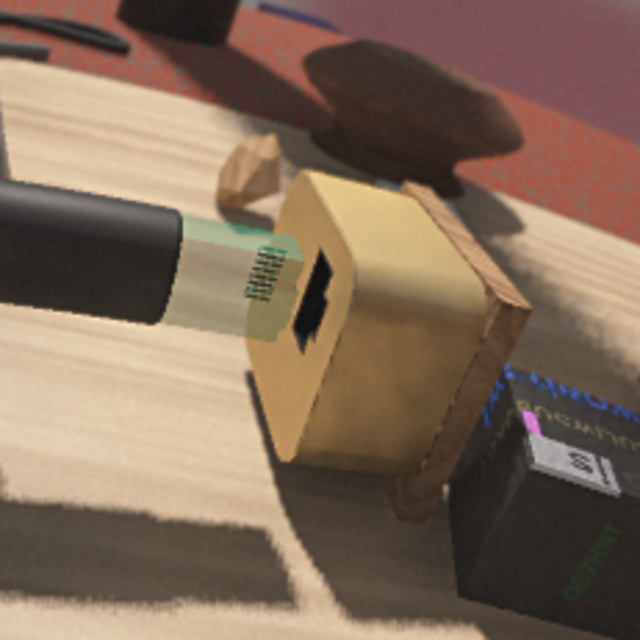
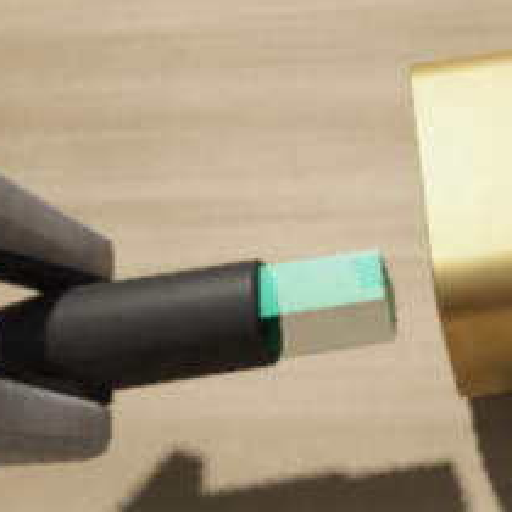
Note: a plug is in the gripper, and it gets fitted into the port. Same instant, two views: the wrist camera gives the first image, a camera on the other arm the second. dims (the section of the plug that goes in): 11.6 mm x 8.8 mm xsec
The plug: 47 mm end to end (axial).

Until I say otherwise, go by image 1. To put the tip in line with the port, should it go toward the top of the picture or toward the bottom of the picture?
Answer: Down
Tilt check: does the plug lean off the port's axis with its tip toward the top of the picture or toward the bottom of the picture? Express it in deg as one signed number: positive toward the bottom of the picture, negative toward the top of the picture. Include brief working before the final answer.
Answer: Tip at (285, 289)
30 mm back along its center line: (45, 247)
If it were straight, that would be at (45, 247)
The difference has a component of 0.3 px toward the top of the picture
At about 8.71 px/mm, that's 0.3 / 8.71 = 0.0 mm
Its tail end leans asin(0.0 / 30) = 0° that way
Answer: 0
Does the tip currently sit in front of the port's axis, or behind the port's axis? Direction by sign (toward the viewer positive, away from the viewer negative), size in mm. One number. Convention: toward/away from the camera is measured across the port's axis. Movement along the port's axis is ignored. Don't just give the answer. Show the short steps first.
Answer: Image 1: tip at (285, 289), port at (311, 301)
Image 2: tip at (389, 293), port at (435, 260)
Let g be the gap along the axis, d the offset away from image 1's camera, and s the offset downward in image 1
s ≈ -0.8 mm
In image 1 it looks 3.4 mm out along the axis: 0.95 g + 0.32 d = 3.4
In image 2 it looks 3.2 mm across the axis (down is positive): -0.58 d + 0.81 s = 3.2
Solving: g = 5.8 mm, d = -6.6 mm
Answer: +6.6
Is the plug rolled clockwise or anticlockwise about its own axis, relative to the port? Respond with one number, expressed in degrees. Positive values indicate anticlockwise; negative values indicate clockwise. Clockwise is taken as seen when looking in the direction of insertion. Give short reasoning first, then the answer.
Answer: Across its tip, its midline runs from (271, 328) to (300, 249)
Matched to the port, that would run from (271, 329) to (300, 248)
So it's rolled about 2° clockwise
Answer: -2
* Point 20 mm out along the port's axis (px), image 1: (165, 274)
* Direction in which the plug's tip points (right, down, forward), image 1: [0.87, 0.10, 0.47]
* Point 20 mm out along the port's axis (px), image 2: (283, 283)
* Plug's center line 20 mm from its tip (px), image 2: (230, 318)
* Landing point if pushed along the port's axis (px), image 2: (436, 286)
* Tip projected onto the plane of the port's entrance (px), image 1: (329, 298)
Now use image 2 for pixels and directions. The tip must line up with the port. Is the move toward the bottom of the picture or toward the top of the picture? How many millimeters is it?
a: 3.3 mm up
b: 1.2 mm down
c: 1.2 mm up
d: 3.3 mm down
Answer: a
